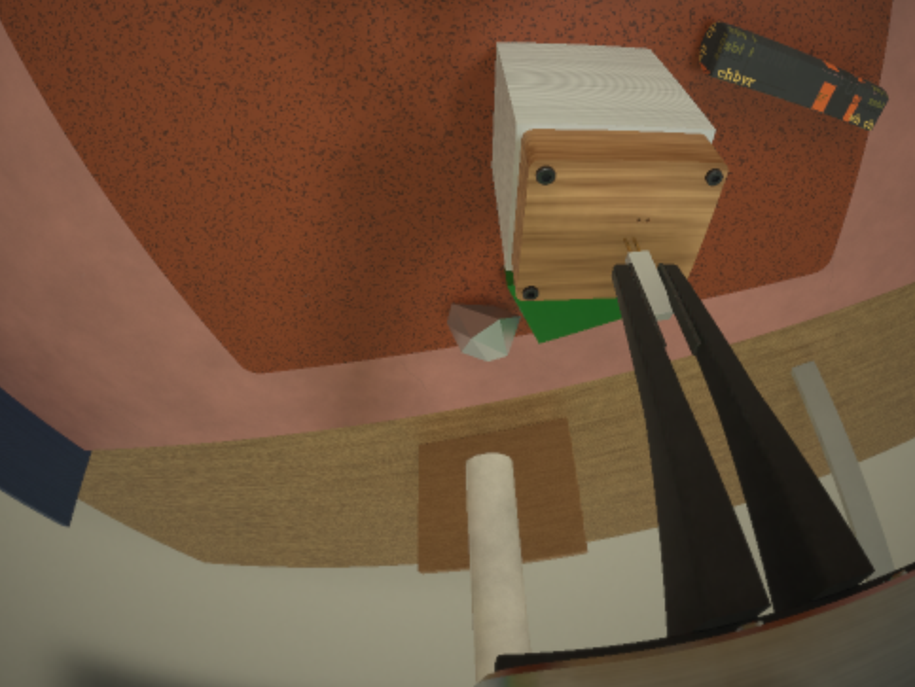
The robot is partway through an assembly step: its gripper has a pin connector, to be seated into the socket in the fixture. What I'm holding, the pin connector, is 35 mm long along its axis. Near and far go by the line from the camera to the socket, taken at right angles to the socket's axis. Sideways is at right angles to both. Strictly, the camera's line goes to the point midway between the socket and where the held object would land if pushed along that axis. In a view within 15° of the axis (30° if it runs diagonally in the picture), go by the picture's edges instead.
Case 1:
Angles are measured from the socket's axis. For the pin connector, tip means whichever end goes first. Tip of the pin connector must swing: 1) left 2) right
2
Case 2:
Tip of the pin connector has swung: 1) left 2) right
1
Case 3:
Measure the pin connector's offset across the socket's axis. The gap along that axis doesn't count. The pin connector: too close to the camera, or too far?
Too far
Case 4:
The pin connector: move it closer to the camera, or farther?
Closer
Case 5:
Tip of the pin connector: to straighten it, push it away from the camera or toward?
Away
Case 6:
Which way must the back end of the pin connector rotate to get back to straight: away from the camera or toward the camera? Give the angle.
Toward the camera, 7.5°
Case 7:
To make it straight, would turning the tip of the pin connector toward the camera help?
No
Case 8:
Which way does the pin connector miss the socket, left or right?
left
